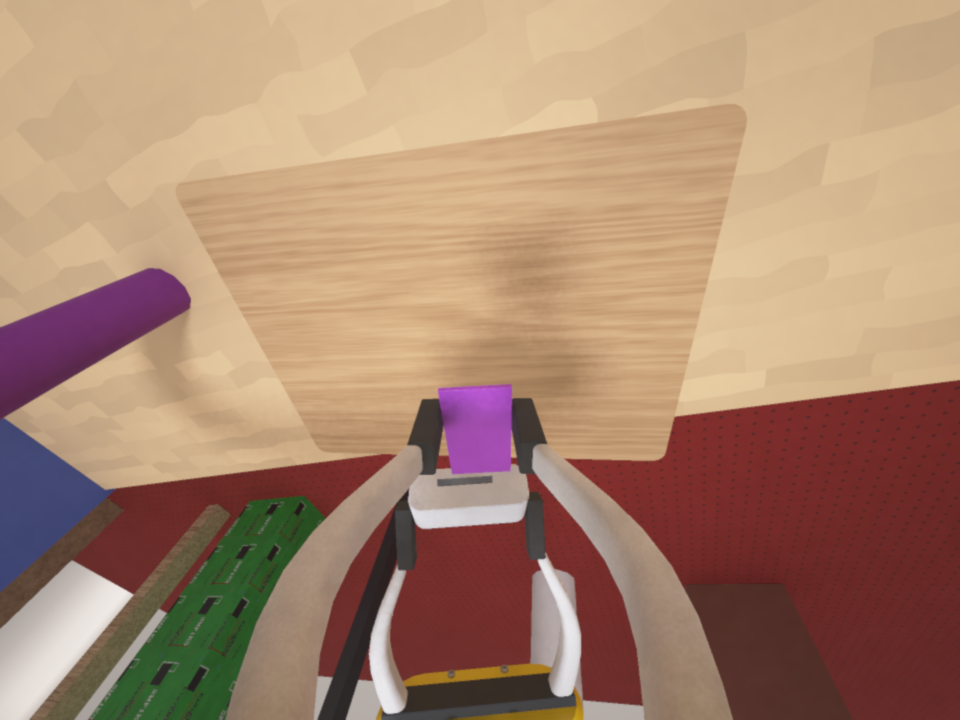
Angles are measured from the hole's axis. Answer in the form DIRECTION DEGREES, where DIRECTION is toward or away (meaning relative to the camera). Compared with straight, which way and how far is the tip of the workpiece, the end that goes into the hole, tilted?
toward 6
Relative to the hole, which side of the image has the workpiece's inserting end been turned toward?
Right
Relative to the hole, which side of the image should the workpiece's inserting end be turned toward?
Left
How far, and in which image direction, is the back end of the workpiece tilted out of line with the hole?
2° to the left
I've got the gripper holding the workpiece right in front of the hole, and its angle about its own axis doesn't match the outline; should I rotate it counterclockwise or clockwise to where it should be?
Rotate it 2° counterclockwise.
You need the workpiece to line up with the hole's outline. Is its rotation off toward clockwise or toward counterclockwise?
It's off toward clockwise.
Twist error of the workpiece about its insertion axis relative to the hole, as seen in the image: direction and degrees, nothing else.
clockwise 2°
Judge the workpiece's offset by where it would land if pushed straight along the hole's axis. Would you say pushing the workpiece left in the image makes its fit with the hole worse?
No
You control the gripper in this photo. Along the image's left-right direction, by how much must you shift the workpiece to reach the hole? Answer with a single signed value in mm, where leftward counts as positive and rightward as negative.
+8.6 mm
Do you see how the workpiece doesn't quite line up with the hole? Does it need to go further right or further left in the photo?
It needs to go further left.
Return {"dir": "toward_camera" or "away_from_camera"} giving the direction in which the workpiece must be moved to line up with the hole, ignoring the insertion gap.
{"dir": "away_from_camera"}
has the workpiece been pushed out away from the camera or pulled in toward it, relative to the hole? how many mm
pulled in toward the camera, 7.0 mm
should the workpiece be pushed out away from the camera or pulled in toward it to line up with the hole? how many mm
pushed out away from the camera, 7.0 mm
